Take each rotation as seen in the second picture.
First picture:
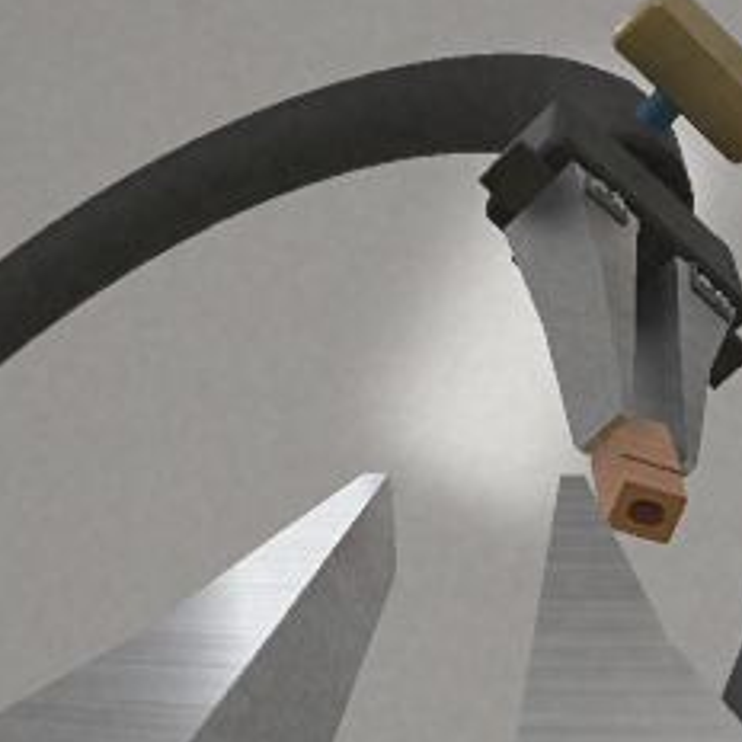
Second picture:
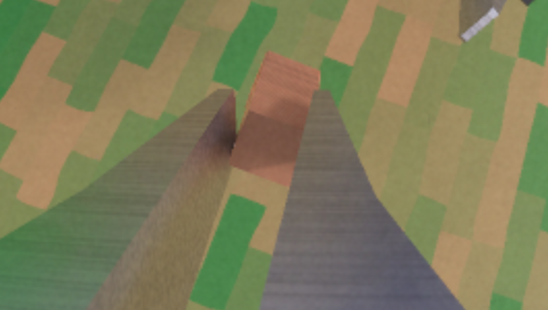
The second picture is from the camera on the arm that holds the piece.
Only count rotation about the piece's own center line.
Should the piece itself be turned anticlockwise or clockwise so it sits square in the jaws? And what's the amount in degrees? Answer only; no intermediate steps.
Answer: 23° anticlockwise

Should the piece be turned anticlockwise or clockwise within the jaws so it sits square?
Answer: anticlockwise
